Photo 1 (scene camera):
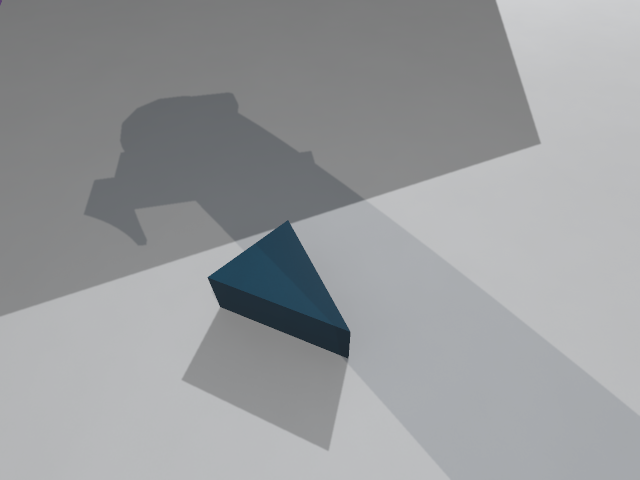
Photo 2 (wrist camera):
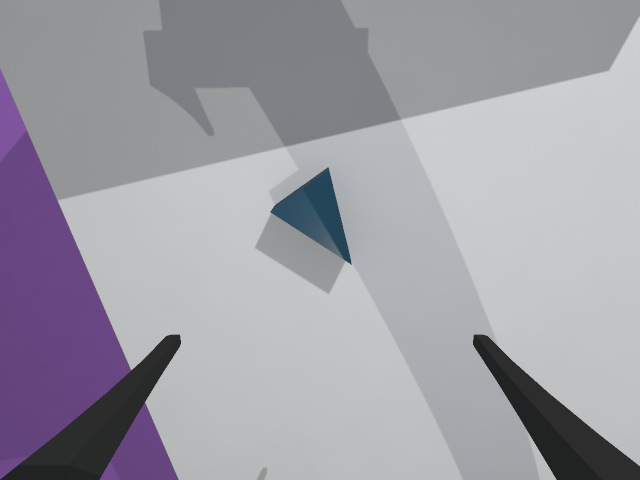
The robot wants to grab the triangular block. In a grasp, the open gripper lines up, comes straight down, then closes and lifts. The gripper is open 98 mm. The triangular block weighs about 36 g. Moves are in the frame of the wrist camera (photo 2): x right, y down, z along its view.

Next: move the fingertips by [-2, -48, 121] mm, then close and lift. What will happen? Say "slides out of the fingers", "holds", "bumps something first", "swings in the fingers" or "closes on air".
closes on air

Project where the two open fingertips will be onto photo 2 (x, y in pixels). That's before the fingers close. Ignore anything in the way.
[246, 218] and [392, 217]
